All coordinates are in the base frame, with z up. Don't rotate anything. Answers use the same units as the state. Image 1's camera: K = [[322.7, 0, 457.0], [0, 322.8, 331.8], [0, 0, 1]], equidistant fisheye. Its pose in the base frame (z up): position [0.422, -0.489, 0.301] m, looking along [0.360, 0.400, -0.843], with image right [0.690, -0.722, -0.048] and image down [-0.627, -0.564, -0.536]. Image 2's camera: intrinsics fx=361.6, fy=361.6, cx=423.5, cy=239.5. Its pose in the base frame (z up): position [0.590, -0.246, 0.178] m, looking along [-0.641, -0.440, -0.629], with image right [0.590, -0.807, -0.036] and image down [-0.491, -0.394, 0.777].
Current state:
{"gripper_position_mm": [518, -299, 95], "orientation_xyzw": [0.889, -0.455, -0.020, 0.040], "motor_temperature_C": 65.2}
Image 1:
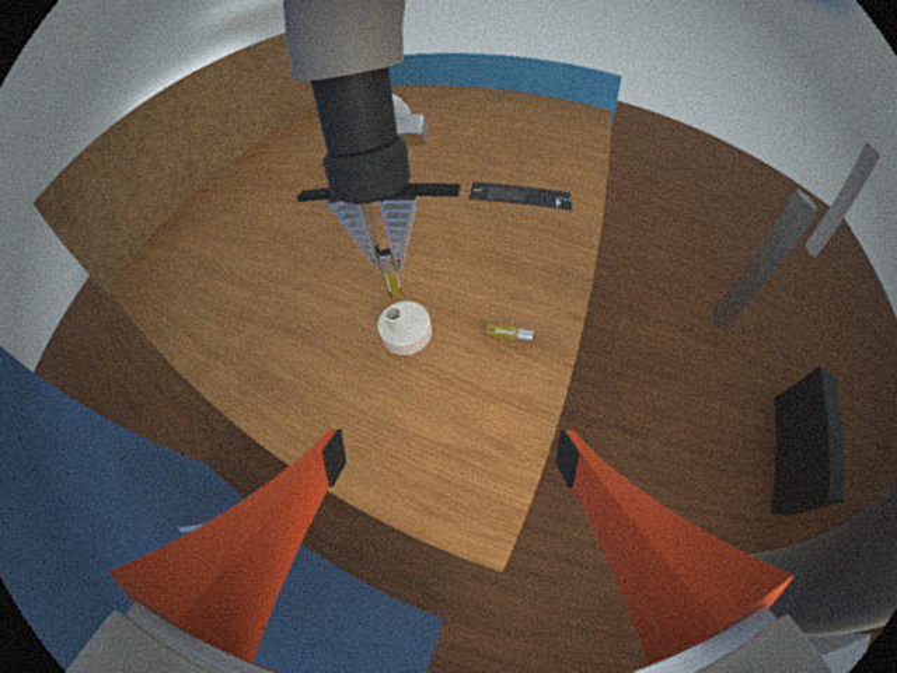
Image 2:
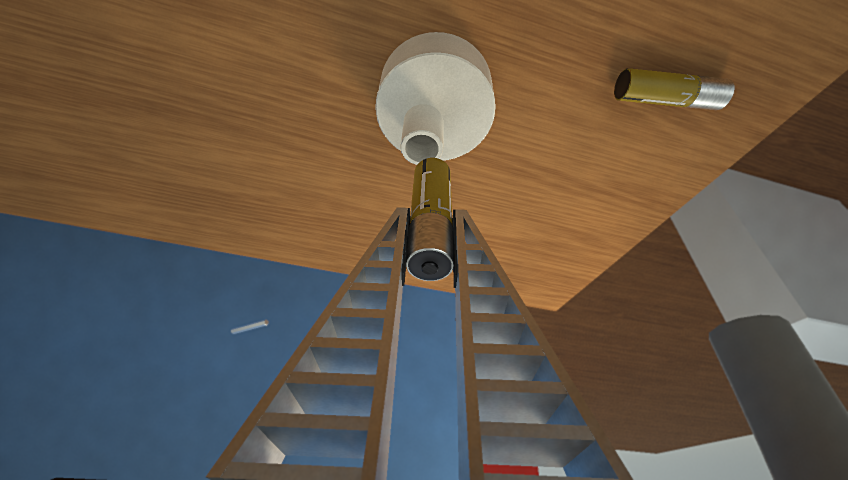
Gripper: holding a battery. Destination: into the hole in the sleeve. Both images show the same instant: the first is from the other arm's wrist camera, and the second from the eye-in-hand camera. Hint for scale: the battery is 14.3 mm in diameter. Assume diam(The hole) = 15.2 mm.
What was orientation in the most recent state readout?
[0.889, -0.455, -0.020, 0.040]
